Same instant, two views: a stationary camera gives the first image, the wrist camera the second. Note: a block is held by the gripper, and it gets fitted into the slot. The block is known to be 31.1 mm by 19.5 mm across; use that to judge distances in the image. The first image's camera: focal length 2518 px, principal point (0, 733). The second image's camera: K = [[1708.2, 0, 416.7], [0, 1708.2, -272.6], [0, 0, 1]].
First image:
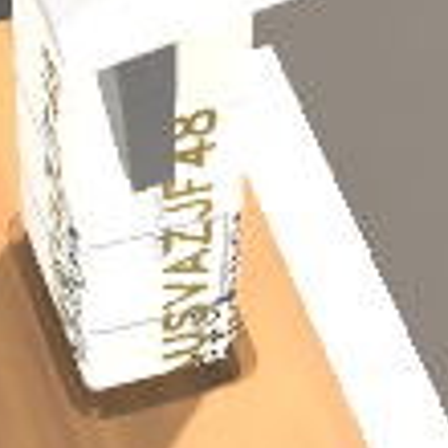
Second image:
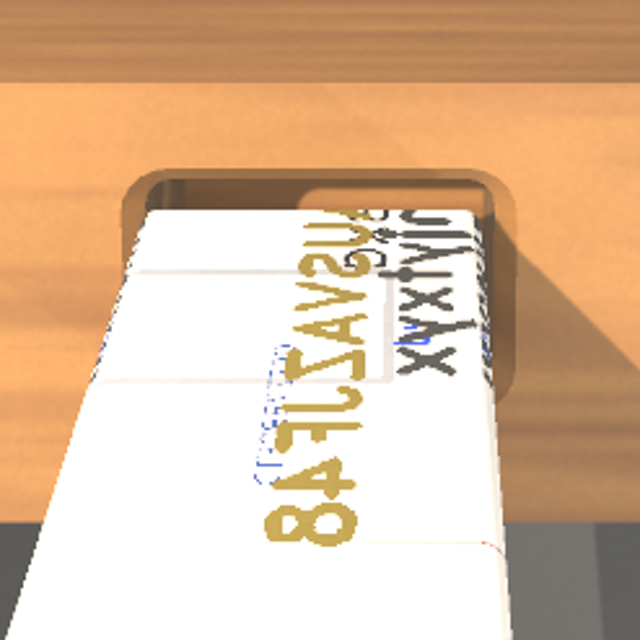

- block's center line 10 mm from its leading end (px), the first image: (125, 230)
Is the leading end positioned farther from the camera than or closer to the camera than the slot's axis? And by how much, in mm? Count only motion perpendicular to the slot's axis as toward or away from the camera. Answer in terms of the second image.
0 mm
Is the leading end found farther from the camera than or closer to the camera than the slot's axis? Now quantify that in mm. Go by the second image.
0 mm
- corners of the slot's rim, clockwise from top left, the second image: (141, 188), (495, 188), (493, 394), (148, 394)
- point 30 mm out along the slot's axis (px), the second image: (297, 500)
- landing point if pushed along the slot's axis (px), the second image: (313, 296)
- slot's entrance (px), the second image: (319, 293)
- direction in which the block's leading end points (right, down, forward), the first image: [0.04, 0.49, 0.87]
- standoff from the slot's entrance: 2 mm
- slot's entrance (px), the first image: (129, 293)
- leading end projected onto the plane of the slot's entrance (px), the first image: (125, 290)
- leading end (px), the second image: (312, 305)
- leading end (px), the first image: (125, 282)
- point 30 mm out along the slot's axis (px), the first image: (130, 131)
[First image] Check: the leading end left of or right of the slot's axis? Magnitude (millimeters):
1 mm left
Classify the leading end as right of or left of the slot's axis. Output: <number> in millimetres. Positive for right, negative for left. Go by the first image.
-1
